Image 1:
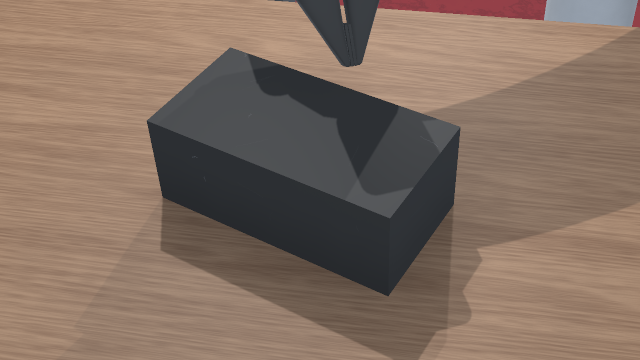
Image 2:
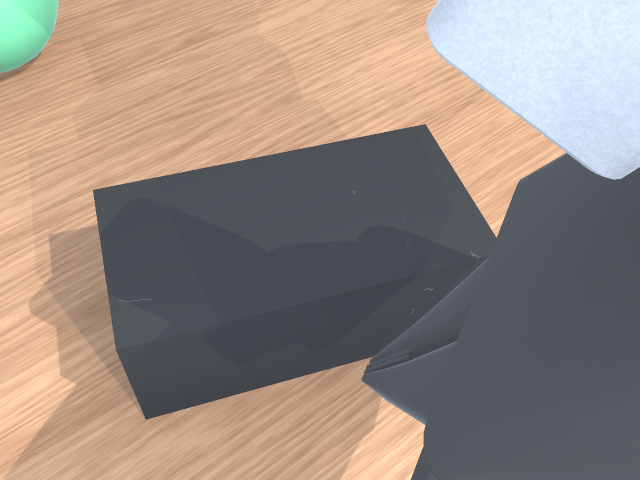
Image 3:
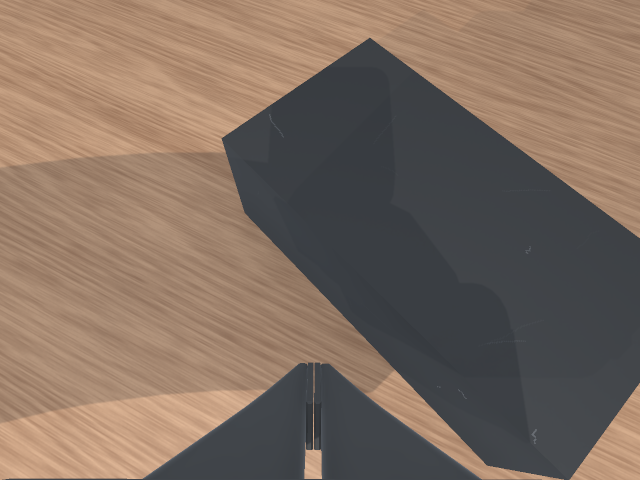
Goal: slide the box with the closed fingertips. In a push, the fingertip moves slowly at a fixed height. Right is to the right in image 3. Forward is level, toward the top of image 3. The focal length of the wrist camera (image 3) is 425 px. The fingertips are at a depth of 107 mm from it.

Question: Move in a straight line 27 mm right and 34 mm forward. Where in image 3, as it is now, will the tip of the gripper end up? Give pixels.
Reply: (410, 258)

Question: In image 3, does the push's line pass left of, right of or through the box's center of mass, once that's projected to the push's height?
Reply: Through it

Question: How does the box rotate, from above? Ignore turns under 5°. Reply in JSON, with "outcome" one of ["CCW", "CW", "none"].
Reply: {"outcome": "none"}

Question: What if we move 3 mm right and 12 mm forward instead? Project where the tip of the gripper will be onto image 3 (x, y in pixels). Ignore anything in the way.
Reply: (325, 334)

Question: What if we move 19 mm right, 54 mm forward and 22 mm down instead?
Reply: (368, 227)

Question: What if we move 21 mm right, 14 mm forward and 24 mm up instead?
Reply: (411, 301)
